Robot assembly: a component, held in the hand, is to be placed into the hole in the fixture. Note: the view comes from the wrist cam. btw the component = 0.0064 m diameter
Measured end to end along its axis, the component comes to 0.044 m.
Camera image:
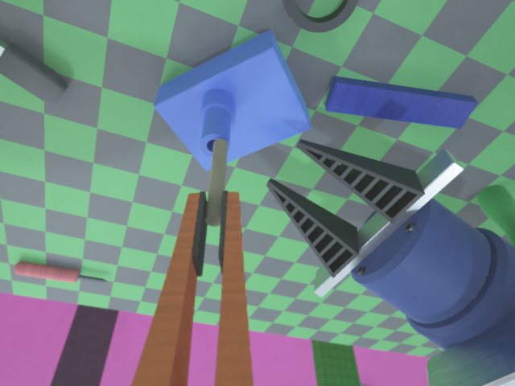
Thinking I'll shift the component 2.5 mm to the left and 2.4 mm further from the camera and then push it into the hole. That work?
Yes. It's already straight, so go ahead.
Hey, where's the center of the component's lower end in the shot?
[220, 144]
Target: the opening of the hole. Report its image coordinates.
[214, 146]
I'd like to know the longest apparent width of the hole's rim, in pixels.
16 px
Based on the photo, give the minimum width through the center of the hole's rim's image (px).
13 px
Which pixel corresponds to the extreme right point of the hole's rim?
[223, 147]
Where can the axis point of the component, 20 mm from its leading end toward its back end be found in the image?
[218, 175]
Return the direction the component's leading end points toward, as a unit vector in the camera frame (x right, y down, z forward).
[-0.02, -0.71, 0.70]
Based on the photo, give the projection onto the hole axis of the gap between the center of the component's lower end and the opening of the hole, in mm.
1.4 mm
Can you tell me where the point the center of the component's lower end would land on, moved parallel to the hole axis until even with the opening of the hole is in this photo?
[220, 142]
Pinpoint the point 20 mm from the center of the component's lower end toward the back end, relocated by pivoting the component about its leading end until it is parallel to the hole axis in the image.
[218, 175]
